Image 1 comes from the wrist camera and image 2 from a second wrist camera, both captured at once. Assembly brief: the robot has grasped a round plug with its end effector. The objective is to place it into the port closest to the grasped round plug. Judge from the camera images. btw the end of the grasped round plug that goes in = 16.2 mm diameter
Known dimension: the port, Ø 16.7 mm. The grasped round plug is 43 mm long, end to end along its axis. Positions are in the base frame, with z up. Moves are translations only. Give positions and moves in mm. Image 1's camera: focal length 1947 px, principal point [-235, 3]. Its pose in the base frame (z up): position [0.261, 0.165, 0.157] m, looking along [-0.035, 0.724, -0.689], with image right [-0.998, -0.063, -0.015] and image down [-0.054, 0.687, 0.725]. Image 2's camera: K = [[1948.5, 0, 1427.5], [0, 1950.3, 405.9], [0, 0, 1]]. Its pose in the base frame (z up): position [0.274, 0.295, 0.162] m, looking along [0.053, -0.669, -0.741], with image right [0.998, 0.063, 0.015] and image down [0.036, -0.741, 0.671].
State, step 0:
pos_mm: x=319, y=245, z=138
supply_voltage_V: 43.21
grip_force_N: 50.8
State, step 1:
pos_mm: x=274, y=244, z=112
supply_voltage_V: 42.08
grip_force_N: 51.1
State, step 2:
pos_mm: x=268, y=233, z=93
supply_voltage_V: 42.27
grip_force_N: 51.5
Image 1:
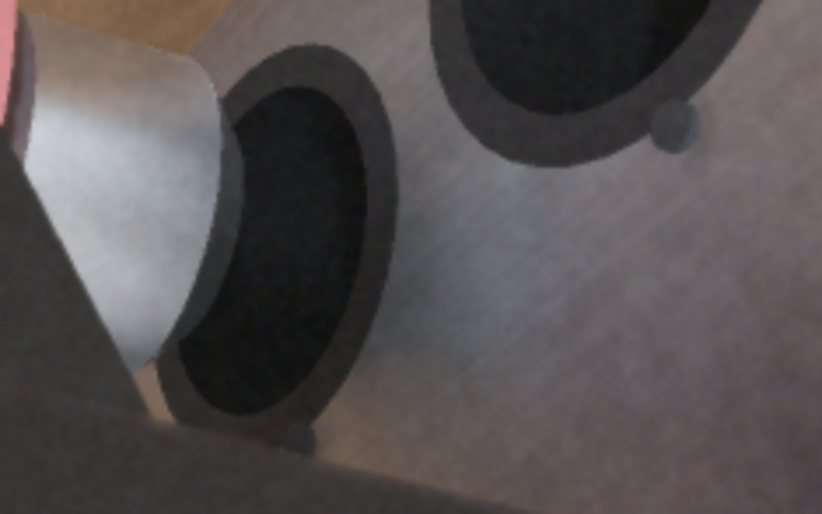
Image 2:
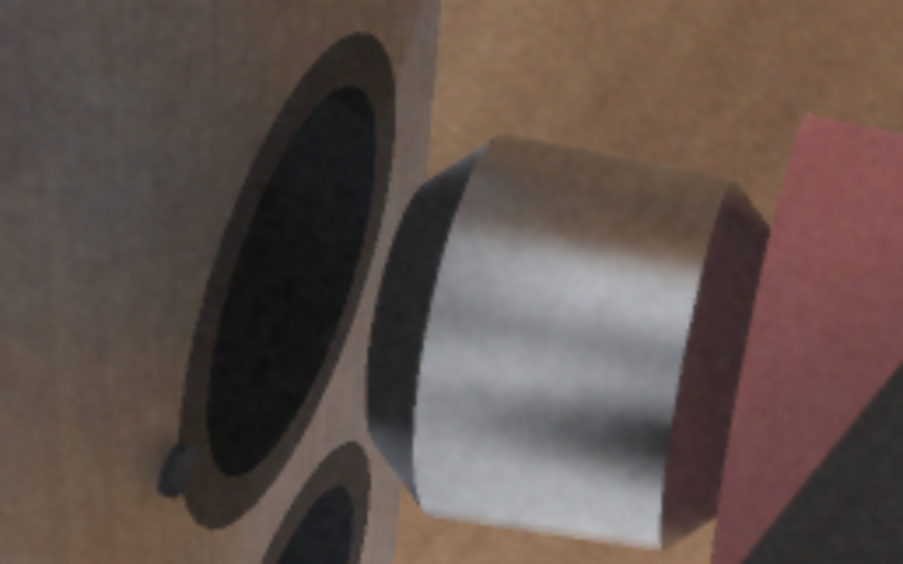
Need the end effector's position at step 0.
x=319, y=245, z=138

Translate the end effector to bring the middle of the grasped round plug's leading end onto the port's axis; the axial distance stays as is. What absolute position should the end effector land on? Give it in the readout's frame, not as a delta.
x=268, y=233, z=93

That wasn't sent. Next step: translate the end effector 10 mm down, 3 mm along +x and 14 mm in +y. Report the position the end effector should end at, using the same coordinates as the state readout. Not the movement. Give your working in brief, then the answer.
Now at x=268, y=233, z=93
Move by x=3, y=14, z=-10
x: 268 + 3 = 271
y: 233 + 14 = 247
z: 93 - 10 = 83
Answer: x=271, y=247, z=83
